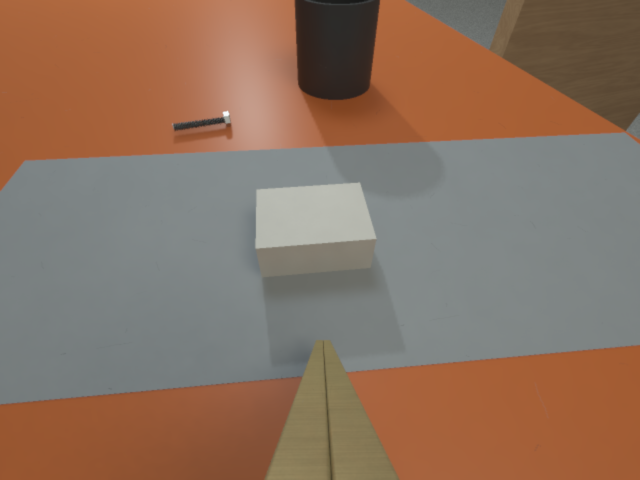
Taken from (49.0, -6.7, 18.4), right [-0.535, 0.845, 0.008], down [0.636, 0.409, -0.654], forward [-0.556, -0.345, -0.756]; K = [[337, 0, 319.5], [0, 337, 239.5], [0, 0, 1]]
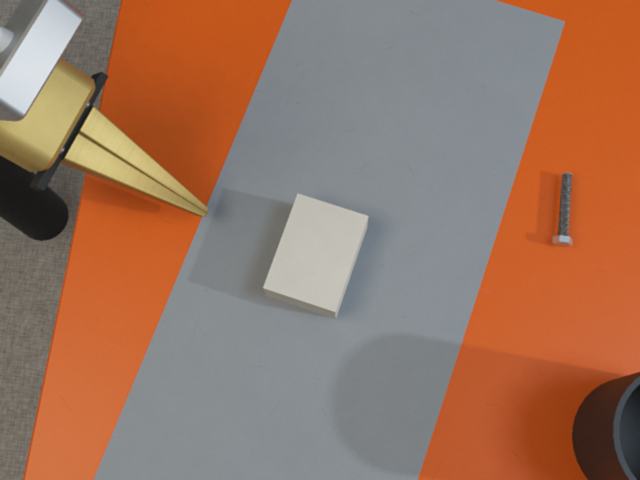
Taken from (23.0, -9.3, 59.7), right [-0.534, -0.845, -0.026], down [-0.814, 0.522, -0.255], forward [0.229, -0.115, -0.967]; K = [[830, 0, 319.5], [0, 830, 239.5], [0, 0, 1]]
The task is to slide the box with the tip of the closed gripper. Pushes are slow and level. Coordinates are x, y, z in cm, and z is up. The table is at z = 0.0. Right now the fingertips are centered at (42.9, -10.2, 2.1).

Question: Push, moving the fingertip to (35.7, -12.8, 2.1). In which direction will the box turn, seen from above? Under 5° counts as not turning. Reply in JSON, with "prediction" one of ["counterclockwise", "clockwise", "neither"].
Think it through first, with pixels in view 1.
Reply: The push goes from (322, 346) to (348, 236).
In view 1, it goes mostly up.
The center of mass is at (312, 228). Projected to the push's height, it's at (312, 222).
The push's line passes right of the center of mass.
Pushing up, right of the center of mass, turns it counterclockwise.
Answer: {"prediction": "counterclockwise"}
